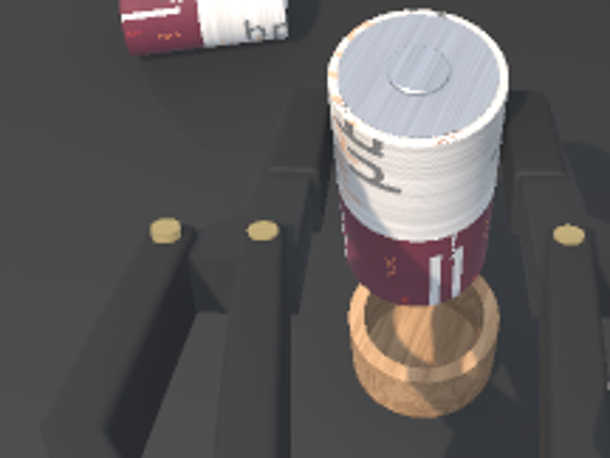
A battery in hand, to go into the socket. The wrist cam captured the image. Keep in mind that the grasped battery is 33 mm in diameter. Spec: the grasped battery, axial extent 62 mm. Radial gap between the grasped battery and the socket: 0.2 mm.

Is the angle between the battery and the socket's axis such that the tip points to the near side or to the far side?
far side

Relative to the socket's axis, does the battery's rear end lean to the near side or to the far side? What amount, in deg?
near side, 3.8°

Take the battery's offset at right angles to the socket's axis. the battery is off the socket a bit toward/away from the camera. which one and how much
toward, 6.5 mm

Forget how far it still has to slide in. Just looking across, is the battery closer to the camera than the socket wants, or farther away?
closer

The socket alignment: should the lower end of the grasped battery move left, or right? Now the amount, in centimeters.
right, 0.24 cm

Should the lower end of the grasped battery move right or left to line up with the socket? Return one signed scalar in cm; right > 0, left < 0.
0.24

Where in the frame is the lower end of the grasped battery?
(416,244)

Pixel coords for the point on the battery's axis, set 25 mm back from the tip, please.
(416,184)

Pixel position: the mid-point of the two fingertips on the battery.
(417,117)

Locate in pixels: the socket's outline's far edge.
(424,264)

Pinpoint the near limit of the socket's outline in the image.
(423,368)

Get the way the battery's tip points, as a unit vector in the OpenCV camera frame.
[-0.07, 0.61, 0.79]

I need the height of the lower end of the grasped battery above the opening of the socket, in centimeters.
4.37 cm

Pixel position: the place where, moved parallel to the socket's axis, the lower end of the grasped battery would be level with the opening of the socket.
(415,334)

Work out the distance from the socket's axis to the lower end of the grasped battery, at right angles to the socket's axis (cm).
0.69 cm
